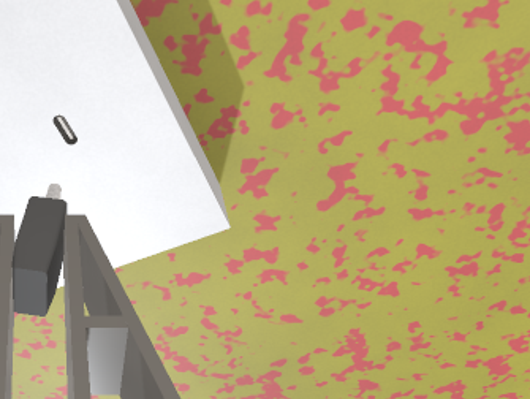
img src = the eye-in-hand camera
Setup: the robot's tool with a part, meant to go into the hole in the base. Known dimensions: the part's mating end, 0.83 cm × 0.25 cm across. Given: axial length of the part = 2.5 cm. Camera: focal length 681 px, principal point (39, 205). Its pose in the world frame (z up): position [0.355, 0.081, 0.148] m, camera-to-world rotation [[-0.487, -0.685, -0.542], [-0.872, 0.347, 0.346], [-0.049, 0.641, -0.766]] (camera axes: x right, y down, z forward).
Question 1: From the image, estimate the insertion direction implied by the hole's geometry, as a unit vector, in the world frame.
[0.00, 0.00, -1.00]
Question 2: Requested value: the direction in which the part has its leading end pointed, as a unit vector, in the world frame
[-0.07, -0.12, -0.99]
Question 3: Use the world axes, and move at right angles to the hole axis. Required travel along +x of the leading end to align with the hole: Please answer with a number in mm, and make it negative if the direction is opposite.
-2.7
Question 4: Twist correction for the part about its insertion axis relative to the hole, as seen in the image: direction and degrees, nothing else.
counterclockwise 29°
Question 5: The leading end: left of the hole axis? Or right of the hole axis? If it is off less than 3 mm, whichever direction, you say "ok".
ok
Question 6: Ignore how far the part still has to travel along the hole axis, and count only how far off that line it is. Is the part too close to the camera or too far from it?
Too close
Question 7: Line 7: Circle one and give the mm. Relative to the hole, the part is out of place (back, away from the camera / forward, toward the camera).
Forward, toward the camera, 2.2 mm
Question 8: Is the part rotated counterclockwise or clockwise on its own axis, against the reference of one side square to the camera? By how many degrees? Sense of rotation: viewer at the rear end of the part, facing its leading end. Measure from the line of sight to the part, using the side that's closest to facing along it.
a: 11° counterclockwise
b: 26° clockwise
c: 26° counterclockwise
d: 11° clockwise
a
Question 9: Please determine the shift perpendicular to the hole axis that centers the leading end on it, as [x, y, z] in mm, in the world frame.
[-2.7, -0.3, 0.0]
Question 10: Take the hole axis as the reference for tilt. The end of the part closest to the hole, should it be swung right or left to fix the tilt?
It should be swung left.
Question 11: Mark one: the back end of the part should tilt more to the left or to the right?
right
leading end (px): (54, 199)
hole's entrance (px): (65, 130)
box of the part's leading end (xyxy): [48, 182, 61, 215]
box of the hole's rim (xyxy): [52, 115, 77, 144]
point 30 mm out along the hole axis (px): (62, 216)
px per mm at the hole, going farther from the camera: 3.7
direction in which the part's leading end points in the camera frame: [0.19, -0.63, 0.75]
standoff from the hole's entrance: 27.6 mm
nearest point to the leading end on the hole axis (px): (62, 208)
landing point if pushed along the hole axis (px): (58, 121)
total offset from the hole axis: 2.7 mm
